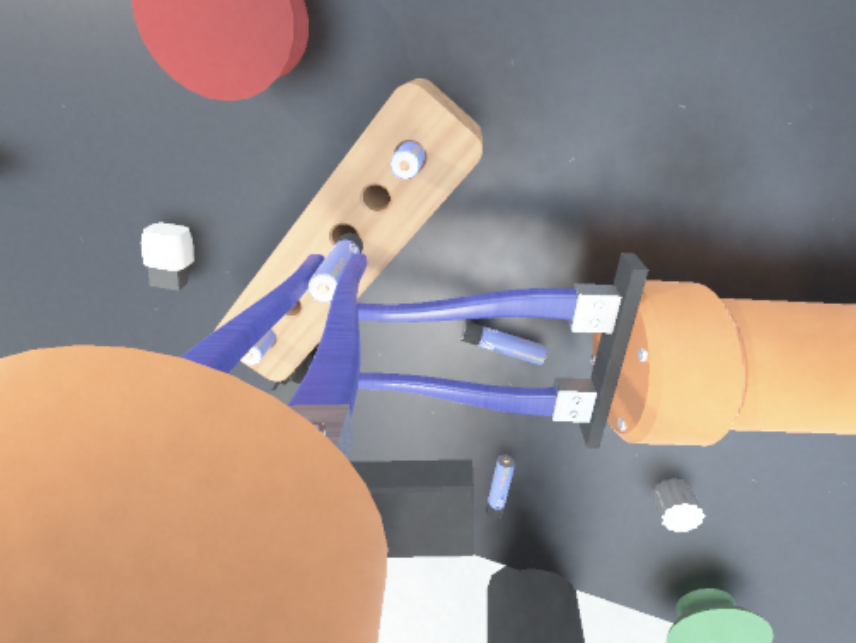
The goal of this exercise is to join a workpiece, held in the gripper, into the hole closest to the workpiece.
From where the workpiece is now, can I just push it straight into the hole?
Not yet. Tilt the workpiece's back end 3° to the left and 4° toward the bottom of the picture, pivoting on its leading end. Shift the workpiece 3 mm to the left and 3 mm toward the top of the picture. Then push it straight in.
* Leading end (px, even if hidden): [351, 244]
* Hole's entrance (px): [344, 237]
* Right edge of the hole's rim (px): [357, 237]
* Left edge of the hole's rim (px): [331, 237]
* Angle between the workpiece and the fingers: 0°
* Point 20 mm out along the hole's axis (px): [330, 257]
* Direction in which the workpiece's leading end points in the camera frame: [-0.01, -0.34, 0.94]
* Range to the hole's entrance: 20.0 cm
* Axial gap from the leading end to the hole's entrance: 1 mm
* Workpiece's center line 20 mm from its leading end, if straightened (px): [337, 265]
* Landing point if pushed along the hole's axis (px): [351, 244]
